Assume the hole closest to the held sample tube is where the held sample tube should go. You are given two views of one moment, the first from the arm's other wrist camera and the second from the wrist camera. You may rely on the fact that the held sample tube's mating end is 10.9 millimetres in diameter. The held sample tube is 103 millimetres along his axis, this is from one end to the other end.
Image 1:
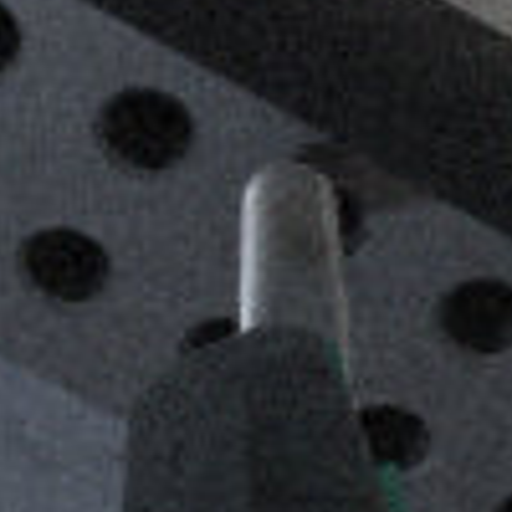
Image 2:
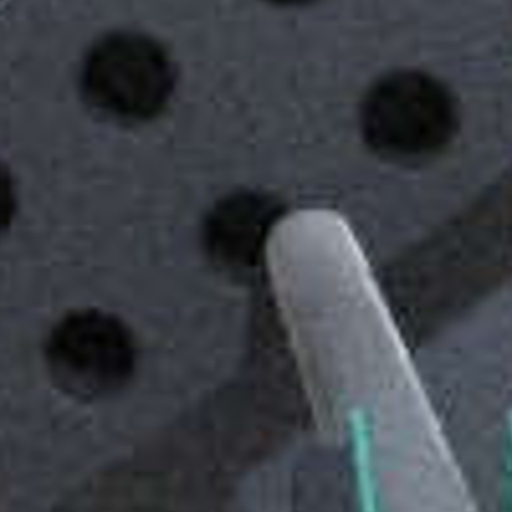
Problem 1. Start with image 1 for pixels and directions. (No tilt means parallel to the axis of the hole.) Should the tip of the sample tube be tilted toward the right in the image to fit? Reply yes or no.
yes

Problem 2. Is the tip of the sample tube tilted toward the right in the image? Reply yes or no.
no

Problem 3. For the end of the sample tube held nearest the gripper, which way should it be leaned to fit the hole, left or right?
left

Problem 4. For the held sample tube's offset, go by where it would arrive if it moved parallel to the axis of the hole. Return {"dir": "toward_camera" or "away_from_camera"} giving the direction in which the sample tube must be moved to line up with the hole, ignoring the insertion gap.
{"dir": "away_from_camera"}

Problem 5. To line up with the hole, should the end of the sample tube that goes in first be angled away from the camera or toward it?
toward

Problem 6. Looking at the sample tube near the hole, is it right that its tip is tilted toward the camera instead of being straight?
No

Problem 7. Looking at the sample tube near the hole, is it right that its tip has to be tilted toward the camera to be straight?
Yes

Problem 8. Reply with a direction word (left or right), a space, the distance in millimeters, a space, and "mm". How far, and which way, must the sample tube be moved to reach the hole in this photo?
right 4.4 mm

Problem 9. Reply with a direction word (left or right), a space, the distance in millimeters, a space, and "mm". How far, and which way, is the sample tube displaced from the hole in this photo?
left 4.4 mm
